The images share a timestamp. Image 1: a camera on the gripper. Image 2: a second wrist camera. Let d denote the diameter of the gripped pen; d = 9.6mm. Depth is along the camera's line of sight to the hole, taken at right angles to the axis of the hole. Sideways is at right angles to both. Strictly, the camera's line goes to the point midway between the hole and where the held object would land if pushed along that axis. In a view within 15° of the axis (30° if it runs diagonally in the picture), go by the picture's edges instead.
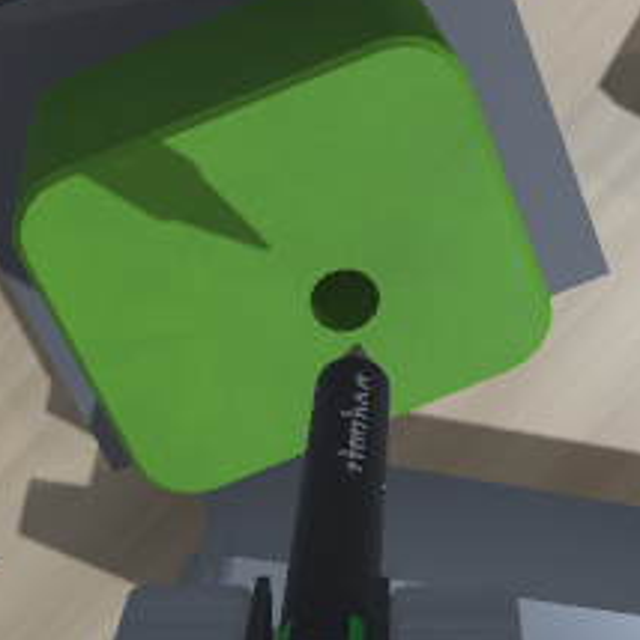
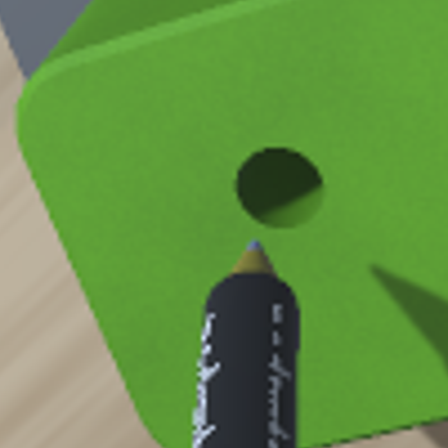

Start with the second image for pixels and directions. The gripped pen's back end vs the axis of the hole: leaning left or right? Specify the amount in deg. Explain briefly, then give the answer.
Leading end at (255, 243)
30 mm back along its center line: (247, 400)
If it were straight, that would be at (195, 379)
The difference has a component of 56.4 px right
At about 10.53 px/mm, that's 56.4 / 10.53 = 5.4 mm
Its back end leans asin(5.4 / 30) = 10° that way, so its leading end points left
So: Right, 10°
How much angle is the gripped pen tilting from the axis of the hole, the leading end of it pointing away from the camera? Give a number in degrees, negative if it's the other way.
0
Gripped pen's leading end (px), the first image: (357, 346)
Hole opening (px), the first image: (344, 300)
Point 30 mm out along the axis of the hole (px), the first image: (372, 403)
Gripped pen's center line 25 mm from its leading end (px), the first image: (348, 429)
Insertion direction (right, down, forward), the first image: [-0.15, -0.41, 0.90]
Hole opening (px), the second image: (279, 188)
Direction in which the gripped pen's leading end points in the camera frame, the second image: [0.00, -0.66, 0.75]
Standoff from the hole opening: 14.4 mm
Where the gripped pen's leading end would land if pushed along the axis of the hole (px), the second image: (279, 189)
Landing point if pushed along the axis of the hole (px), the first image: (344, 300)
